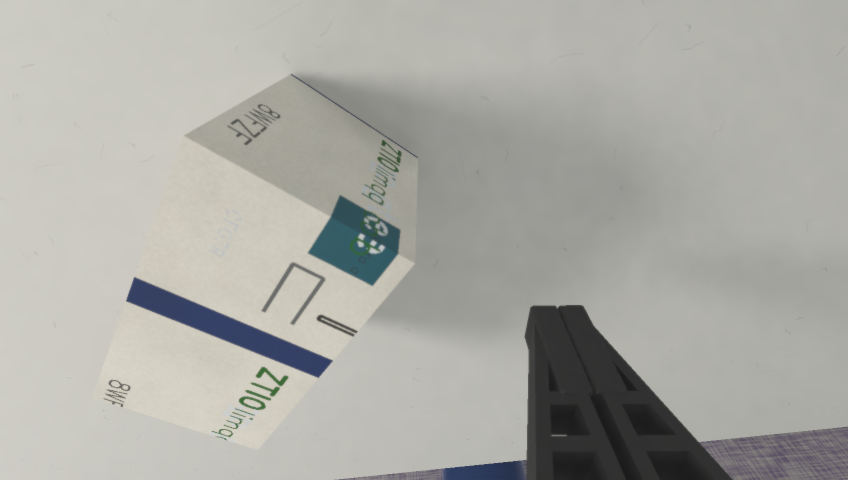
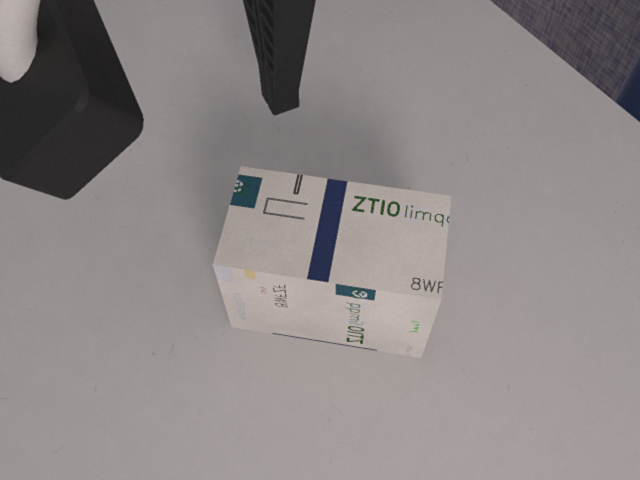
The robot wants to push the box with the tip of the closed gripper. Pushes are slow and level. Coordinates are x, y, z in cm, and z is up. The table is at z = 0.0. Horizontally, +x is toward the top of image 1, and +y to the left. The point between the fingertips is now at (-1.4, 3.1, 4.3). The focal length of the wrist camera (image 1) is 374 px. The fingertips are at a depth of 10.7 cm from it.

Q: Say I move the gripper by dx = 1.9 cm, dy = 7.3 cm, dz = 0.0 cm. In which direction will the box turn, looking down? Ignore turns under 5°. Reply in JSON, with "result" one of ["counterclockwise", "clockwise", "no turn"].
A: {"result": "counterclockwise"}

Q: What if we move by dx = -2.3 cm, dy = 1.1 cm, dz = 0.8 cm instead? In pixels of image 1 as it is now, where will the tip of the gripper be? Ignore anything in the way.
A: (509, 397)

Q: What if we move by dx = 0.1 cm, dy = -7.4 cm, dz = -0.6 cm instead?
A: (792, 304)

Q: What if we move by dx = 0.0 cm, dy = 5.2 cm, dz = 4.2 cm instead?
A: (346, 478)

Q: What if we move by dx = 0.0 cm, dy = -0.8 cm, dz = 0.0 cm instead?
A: (578, 320)

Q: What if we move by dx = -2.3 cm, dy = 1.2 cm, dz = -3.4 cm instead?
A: (485, 300)

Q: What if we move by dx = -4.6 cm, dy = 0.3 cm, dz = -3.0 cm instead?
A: (504, 348)

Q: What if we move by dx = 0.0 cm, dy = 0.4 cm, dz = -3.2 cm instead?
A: (514, 256)

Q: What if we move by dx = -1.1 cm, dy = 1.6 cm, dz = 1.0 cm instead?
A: (499, 378)
